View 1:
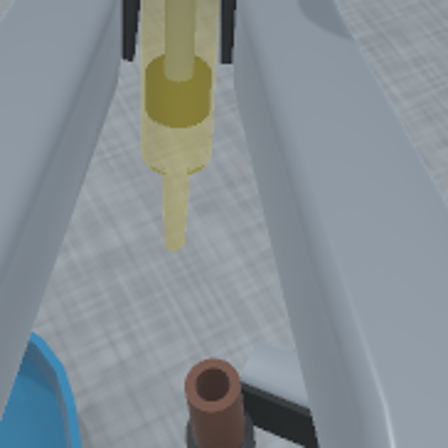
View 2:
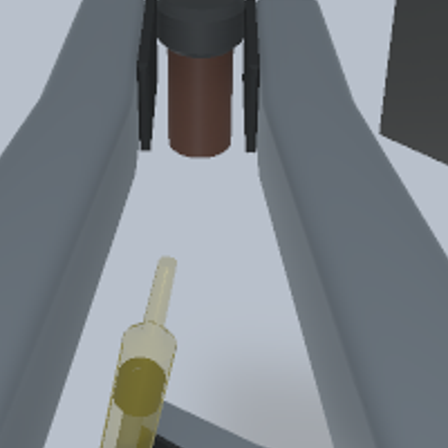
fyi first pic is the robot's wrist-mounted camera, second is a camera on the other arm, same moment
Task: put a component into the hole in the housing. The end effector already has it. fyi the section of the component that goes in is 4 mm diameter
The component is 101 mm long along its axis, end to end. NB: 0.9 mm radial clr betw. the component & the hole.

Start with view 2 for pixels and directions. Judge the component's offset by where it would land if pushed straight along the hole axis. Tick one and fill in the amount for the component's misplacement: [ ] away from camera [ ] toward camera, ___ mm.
Away from camera, 7.2 mm
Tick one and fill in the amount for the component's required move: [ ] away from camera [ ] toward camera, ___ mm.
Toward camera, 7.2 mm
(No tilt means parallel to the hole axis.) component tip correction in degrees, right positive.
-10.7
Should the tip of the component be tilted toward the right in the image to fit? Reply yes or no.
no
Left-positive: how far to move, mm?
-5.2 mm
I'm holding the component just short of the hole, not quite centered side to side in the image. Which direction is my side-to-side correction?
Rightward.
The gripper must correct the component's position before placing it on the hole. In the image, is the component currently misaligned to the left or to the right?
To the left
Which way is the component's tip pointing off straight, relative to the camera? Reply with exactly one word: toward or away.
away
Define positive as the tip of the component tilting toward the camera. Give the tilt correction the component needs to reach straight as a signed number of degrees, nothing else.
1.5
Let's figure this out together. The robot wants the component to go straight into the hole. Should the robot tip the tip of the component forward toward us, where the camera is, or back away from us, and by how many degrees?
Forward toward us, 1.5 degrees.
